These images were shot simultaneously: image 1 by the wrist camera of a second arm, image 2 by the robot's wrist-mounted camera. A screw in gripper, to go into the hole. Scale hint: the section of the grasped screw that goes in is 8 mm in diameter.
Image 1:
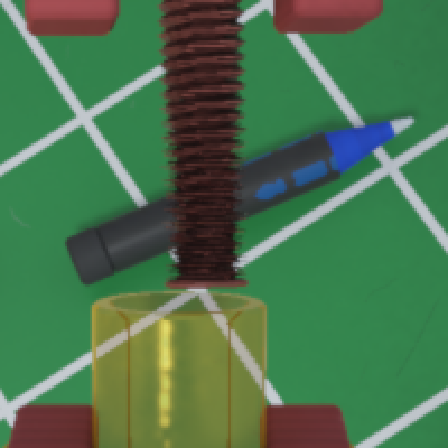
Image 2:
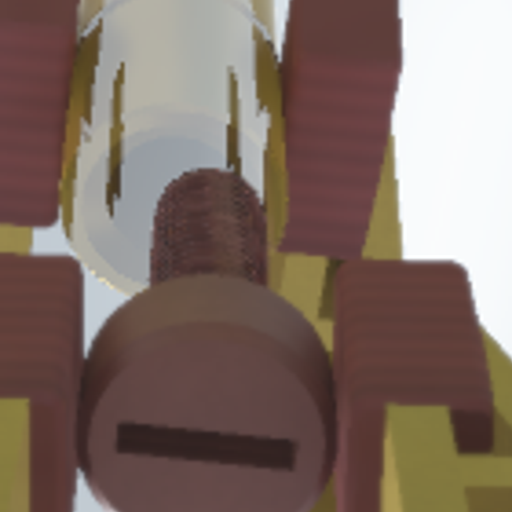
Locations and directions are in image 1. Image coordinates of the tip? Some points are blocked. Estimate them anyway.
[206, 287]
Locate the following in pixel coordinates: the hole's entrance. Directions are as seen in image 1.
[179, 302]
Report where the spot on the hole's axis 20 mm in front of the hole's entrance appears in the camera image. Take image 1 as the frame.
[179, 77]
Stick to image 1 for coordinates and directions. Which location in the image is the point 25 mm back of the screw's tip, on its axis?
[201, 5]
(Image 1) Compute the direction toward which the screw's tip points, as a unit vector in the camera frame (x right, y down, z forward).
[0.02, 0.99, 0.13]
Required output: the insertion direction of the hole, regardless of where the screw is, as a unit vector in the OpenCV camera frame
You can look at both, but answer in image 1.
[0.00, 0.97, 0.23]
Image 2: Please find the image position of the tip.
[210, 218]
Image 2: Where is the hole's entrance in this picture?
[173, 208]
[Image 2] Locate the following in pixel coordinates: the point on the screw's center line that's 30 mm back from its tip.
[207, 415]
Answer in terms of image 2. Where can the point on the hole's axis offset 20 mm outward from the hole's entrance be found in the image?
[171, 357]
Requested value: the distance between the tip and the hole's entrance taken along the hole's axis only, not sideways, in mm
1.4 mm
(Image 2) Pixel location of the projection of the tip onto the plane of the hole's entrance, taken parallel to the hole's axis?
[210, 209]
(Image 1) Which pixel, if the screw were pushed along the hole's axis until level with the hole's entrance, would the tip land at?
[206, 302]
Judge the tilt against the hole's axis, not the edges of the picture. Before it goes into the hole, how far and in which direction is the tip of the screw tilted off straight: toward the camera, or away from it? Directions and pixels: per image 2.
6° away from the camera
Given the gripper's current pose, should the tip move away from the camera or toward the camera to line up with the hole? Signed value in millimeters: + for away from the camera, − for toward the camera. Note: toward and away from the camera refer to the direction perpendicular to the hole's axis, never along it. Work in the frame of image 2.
0.0
